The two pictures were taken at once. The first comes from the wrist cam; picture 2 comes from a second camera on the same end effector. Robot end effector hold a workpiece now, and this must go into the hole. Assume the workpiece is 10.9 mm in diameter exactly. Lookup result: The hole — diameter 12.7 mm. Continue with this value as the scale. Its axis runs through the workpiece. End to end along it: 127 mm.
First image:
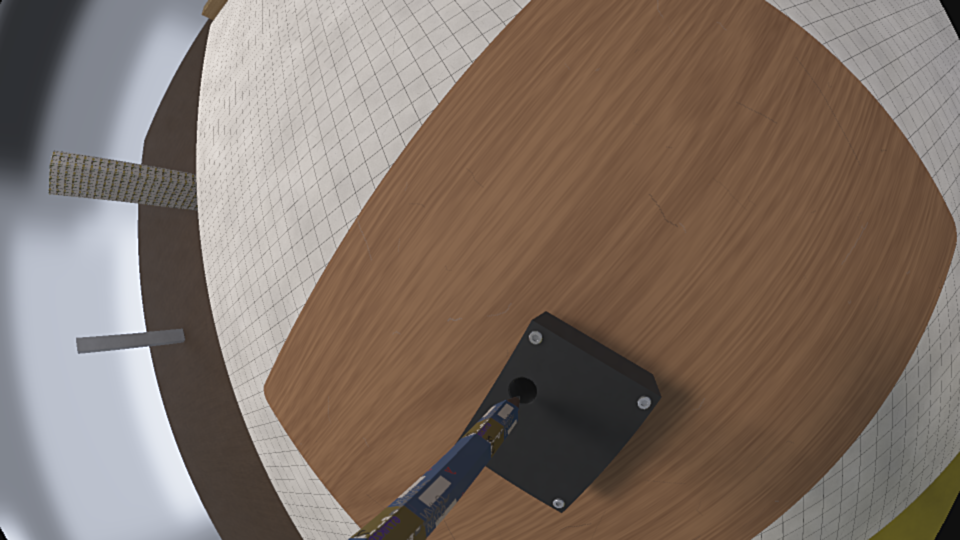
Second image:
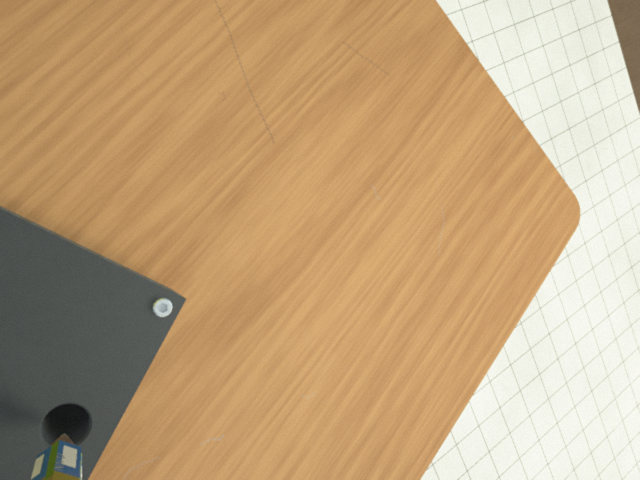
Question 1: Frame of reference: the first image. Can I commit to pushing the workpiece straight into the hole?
Yes. It's lined up and straight, so push it straight in.
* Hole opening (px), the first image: (522, 391)
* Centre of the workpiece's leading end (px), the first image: (518, 397)
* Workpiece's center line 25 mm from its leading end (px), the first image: (499, 420)
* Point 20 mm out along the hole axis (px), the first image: (509, 407)
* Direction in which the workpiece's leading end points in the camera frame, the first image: [0.40, 0.01, 0.92]
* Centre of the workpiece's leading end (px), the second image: (64, 435)
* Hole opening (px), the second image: (65, 426)
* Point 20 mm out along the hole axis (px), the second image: (61, 454)
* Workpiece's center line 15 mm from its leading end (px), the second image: (60, 458)
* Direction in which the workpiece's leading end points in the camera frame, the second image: [-0.43, 0.00, 0.90]
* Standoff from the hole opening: 7 mm
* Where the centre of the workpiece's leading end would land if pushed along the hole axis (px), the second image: (65, 426)
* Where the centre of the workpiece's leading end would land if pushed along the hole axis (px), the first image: (523, 391)
